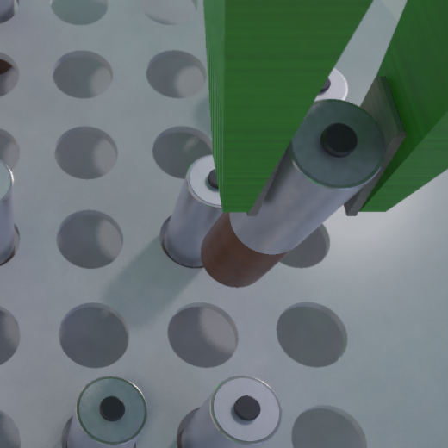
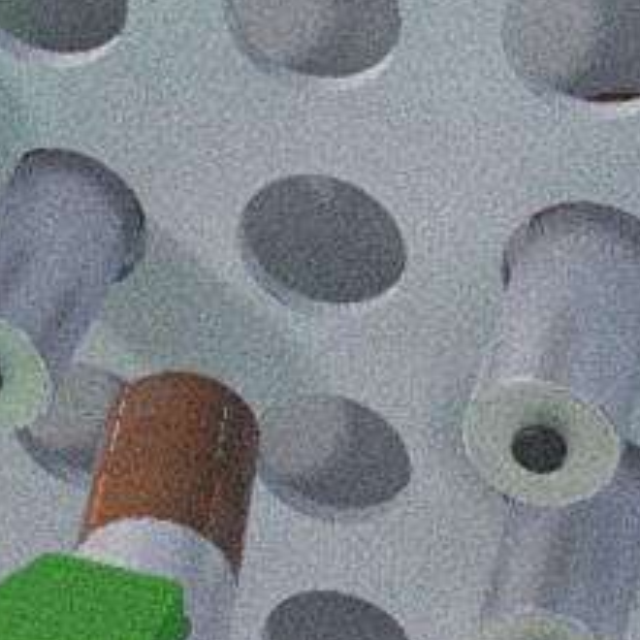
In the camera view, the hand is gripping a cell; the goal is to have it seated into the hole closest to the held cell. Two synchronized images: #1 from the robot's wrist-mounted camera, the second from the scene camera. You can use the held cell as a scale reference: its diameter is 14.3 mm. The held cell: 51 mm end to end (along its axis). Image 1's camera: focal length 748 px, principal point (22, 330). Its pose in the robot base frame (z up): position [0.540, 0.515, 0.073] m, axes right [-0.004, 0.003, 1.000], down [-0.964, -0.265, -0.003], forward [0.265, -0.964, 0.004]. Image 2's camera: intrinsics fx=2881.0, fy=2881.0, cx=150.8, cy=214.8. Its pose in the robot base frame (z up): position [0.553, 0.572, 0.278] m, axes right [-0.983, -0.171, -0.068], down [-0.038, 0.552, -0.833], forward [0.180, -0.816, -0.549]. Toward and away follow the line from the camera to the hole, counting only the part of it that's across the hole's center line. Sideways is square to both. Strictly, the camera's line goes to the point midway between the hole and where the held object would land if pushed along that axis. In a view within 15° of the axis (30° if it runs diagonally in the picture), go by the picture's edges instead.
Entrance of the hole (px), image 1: (203, 334)
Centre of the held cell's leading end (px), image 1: (234, 255)
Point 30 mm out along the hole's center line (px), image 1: (235, 280)
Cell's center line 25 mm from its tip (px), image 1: (276, 209)
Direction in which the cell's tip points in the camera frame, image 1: [-0.02, 0.22, 0.97]
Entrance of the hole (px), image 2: (321, 247)
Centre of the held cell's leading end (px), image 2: (182, 432)
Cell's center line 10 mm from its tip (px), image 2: (169, 500)
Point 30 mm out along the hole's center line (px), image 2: (242, 431)
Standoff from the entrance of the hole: 31.2 mm
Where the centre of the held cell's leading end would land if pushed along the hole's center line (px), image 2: (269, 242)
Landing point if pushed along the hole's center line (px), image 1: (200, 314)
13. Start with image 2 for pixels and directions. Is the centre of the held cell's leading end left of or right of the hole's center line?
Left
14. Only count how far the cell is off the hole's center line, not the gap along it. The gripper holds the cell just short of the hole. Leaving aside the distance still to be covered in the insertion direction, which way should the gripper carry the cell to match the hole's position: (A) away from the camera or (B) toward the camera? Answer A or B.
B
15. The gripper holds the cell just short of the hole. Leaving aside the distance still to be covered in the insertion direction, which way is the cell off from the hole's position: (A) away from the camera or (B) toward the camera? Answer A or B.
A
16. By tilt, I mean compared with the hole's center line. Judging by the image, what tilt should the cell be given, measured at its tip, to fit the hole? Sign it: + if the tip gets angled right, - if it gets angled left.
8°
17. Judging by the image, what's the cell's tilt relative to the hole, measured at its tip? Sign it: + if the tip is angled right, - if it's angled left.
-8°
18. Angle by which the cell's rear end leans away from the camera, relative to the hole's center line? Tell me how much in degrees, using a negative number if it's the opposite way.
-4
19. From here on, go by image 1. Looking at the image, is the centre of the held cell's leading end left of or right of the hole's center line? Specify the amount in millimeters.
2.9 mm left
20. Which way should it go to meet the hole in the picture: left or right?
Right
